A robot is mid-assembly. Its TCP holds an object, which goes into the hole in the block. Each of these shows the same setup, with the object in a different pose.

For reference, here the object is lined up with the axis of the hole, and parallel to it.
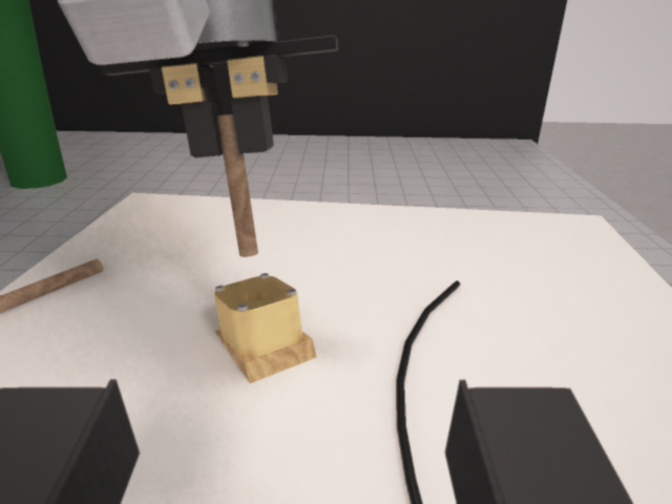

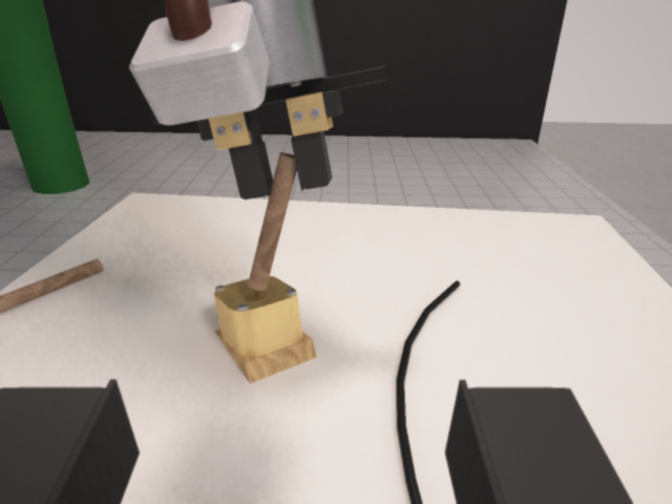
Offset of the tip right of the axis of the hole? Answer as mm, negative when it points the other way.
1.8
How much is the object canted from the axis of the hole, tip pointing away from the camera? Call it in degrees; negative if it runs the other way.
7
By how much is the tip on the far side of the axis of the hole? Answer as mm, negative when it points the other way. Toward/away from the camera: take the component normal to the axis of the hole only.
-5.4

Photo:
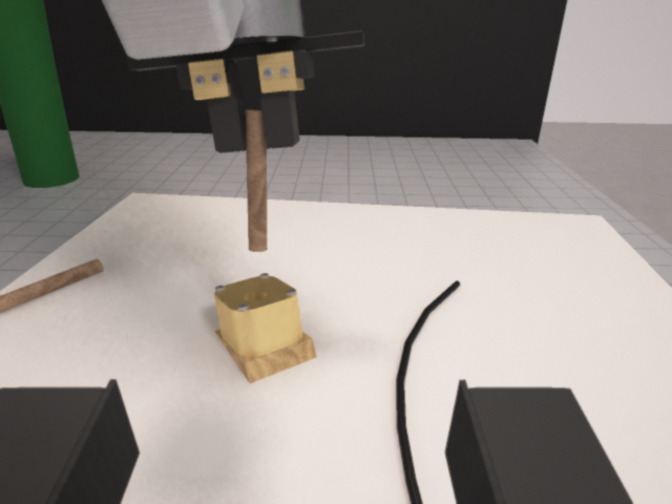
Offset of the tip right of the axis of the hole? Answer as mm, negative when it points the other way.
5.2
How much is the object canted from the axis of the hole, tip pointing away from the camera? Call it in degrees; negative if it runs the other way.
2
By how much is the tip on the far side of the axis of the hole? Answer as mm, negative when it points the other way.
1.8

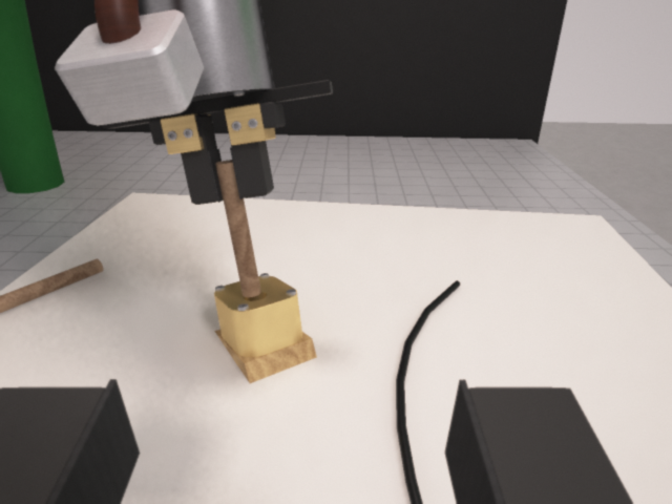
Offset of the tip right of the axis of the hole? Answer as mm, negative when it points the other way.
-1.6
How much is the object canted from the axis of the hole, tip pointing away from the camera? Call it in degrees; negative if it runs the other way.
3
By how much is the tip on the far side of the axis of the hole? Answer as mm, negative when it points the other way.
-1.5

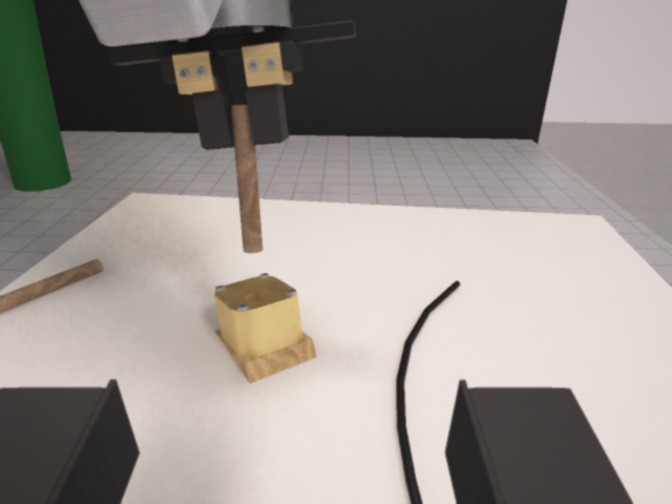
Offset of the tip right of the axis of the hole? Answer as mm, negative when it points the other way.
2.5
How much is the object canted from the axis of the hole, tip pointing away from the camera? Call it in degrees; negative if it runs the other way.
1
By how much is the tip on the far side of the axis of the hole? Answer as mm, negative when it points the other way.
-8.3

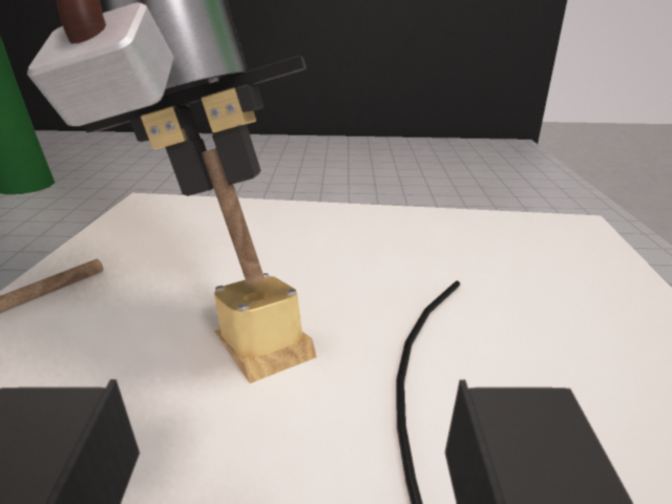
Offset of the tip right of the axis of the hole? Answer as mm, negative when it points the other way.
1.3
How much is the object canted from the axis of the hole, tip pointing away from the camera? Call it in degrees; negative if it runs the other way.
-3
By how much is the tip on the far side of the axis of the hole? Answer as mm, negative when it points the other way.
-0.7

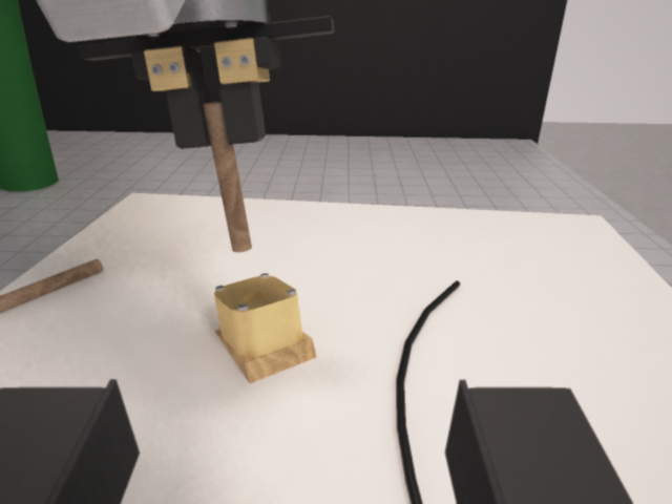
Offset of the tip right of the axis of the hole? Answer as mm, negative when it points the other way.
-3.1
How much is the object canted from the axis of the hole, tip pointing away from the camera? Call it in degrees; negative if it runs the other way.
5
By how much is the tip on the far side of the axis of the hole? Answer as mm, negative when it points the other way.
-9.4

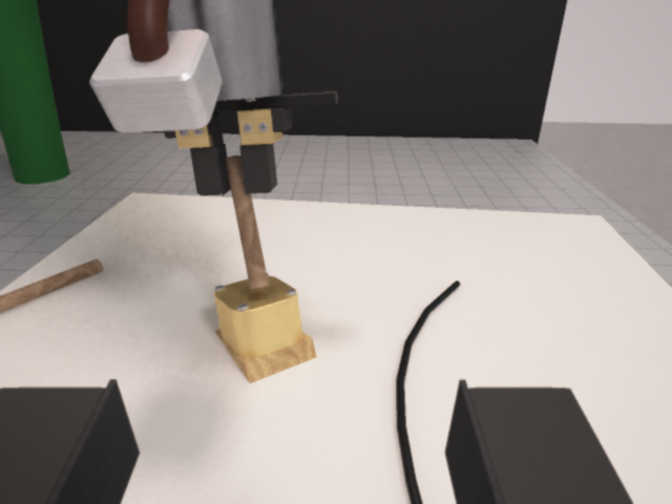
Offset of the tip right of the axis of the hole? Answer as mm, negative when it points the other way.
3.0
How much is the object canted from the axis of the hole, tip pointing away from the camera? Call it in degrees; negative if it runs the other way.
-22
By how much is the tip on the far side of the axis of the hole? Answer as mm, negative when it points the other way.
-5.2
